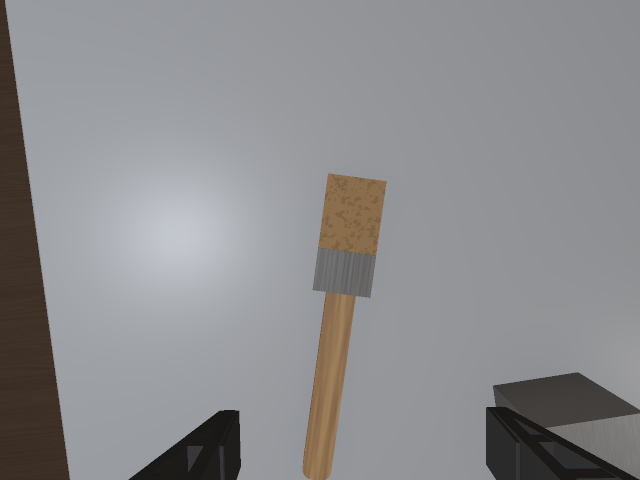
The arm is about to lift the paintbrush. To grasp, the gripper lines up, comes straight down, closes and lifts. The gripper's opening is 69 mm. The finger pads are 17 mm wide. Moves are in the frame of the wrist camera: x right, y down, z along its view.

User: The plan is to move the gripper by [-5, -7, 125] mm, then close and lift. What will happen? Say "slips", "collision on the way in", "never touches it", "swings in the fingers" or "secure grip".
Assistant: never touches it

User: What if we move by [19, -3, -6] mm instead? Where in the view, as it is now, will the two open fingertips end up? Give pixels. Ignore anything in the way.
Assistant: [308, 436] and [566, 433]
